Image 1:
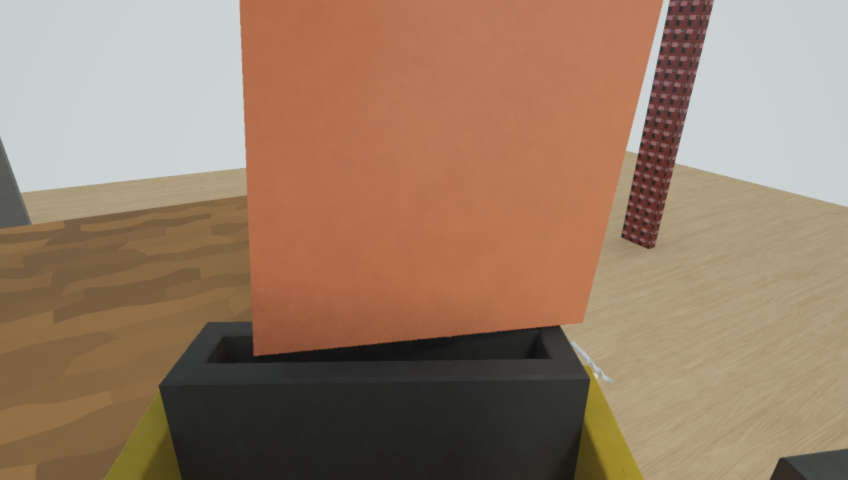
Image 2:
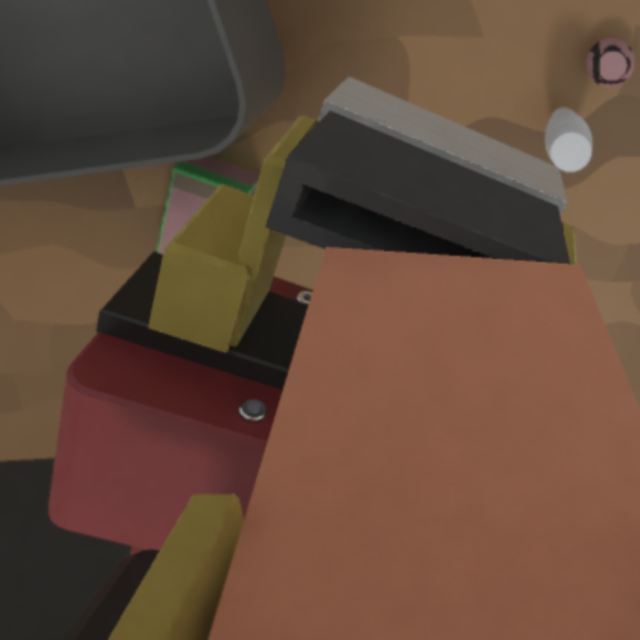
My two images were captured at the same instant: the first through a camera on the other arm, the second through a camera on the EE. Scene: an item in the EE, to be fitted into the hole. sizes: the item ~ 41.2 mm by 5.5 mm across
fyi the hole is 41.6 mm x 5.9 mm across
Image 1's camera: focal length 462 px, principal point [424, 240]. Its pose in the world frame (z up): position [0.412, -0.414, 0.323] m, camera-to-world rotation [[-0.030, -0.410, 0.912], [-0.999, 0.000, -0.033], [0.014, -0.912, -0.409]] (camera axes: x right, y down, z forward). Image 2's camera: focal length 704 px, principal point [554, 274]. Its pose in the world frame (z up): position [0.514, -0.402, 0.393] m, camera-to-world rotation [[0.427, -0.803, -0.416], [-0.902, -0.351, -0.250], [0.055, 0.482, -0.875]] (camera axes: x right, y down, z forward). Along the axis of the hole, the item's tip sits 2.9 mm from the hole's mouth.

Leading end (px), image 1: [430, 326]
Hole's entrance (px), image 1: [380, 345]
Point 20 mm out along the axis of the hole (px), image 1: [375, 192]
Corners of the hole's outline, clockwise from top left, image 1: [222, 334], [538, 330], [550, 357], [204, 362]
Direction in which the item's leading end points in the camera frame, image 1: [-0.10, 0.93, 0.35]
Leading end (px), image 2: [456, 270]
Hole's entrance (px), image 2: [422, 248]
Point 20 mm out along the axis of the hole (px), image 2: [408, 306]
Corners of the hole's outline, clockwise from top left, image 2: [303, 185], [543, 278], [529, 306], [292, 217]
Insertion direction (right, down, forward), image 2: [-0.07, -0.44, 0.90]
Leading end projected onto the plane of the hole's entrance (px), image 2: [457, 263]
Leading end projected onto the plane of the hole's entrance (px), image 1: [430, 345]
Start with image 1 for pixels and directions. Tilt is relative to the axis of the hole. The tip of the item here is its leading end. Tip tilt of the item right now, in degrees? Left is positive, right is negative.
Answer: +5°
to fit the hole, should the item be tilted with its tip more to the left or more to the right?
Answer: right
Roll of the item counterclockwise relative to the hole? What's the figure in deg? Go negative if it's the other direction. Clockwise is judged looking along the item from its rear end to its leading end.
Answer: 16
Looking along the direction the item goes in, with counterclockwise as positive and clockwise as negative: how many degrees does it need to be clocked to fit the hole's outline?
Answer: -16°
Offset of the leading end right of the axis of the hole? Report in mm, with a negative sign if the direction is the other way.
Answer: 6
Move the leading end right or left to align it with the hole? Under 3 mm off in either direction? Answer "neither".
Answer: Left
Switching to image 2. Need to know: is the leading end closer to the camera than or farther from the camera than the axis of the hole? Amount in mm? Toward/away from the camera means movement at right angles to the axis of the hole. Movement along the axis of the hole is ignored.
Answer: Farther, 1 mm
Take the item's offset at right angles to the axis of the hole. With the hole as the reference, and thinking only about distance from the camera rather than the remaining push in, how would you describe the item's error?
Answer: Further from the camera than the target
